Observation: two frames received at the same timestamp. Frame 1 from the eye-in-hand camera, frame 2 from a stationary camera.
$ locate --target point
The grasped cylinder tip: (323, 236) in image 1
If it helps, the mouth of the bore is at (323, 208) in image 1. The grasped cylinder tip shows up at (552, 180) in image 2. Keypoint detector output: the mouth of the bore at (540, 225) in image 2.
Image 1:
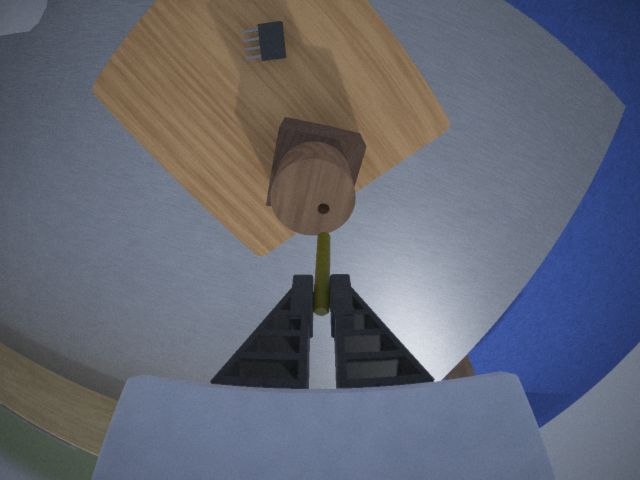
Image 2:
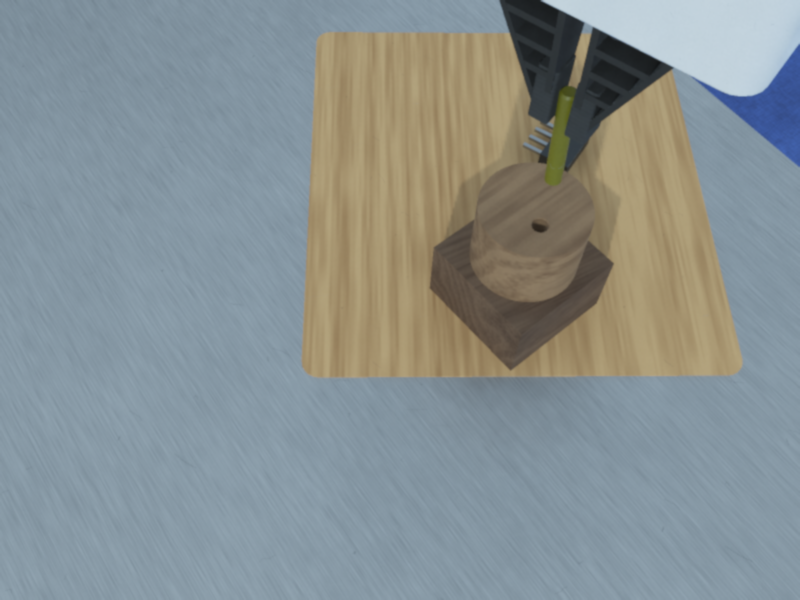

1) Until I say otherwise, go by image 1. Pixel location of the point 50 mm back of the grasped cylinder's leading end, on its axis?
(321, 298)
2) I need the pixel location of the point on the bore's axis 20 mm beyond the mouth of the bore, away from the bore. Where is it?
(323, 223)
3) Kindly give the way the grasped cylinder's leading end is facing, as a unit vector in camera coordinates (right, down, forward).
[0.03, -0.60, 0.80]
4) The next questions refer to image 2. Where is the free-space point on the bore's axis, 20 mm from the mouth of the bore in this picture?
(547, 200)
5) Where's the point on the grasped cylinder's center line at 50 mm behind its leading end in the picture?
(566, 106)
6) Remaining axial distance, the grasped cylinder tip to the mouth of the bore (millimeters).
35.4 mm
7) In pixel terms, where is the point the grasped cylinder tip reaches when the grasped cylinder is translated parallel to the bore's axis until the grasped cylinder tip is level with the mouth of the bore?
(540, 224)
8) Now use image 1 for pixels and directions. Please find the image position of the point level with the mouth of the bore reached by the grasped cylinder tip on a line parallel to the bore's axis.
(323, 208)
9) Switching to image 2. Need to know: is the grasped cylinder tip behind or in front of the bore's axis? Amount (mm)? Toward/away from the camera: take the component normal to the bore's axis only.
Behind, 0.2 mm
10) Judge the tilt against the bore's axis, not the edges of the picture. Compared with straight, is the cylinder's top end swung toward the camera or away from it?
The top end is swung toward the camera.
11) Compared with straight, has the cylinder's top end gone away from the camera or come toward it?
Toward
